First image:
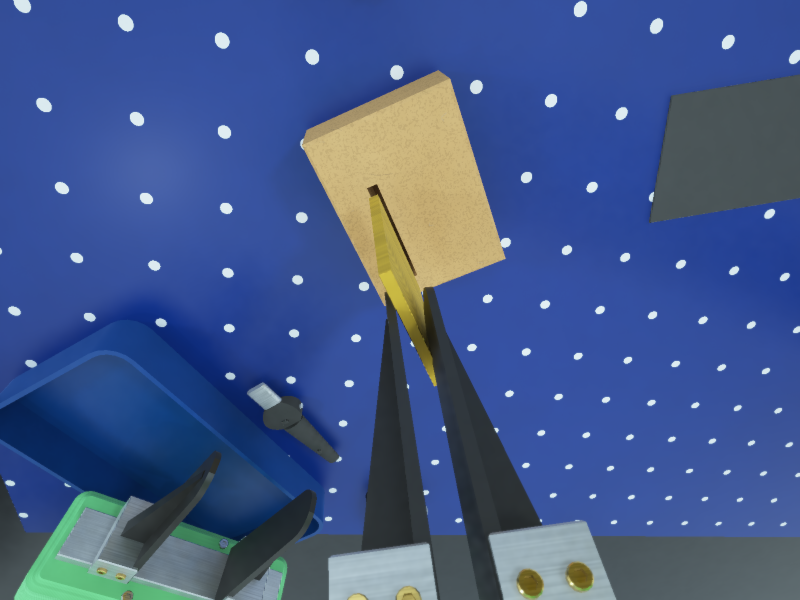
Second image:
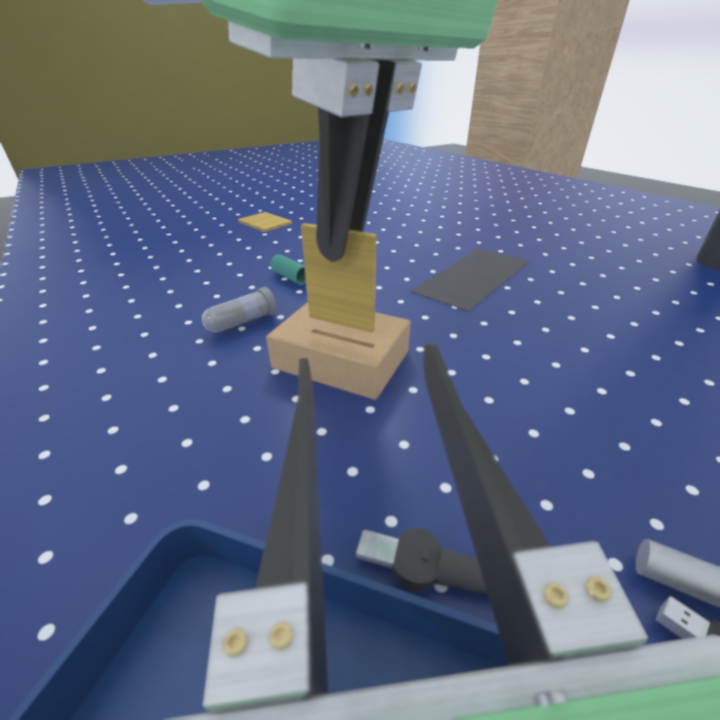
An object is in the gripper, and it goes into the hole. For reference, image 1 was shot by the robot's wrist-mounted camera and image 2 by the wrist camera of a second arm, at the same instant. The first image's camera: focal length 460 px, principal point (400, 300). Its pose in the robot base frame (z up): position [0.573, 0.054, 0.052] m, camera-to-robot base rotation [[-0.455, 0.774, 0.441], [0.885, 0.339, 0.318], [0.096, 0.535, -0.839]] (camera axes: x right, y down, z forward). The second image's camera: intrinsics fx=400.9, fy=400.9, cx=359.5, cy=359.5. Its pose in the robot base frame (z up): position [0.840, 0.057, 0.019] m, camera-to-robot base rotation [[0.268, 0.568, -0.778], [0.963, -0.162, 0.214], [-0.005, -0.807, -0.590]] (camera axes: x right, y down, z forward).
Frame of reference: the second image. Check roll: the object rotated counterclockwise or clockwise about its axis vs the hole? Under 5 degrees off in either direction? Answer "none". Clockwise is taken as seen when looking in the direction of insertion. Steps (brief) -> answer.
Across its leading end, its midline runs from (310, 316) to (373, 331)
Matched to the hole, that would run from (310, 316) to (373, 331)
So it's rolled about 0°
=> none
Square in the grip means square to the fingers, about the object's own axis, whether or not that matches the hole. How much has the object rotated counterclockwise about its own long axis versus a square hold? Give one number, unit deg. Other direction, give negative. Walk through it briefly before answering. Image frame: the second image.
Across its leading end, its midline runs from (310, 316) to (373, 331)
Square in the fingers, that would run from (317, 312) to (367, 336)
So it's rolled about 18° counterclockwise
=> 18
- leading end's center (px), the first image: (395, 245)
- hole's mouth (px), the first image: (393, 234)
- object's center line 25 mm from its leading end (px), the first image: (402, 277)
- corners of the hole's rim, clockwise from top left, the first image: (366, 188), (376, 183), (417, 275), (408, 278)
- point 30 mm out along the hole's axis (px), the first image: (400, 270)
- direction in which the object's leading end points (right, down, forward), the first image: [-0.10, -0.53, 0.84]
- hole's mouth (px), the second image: (341, 338)
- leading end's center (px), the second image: (341, 323)
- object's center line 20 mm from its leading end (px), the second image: (340, 293)
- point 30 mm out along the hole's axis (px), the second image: (340, 294)
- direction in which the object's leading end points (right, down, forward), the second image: [0.00, 0.81, 0.59]
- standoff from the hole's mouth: 10.4 mm
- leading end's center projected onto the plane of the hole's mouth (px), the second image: (341, 338)
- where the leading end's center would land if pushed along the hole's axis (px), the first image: (393, 234)
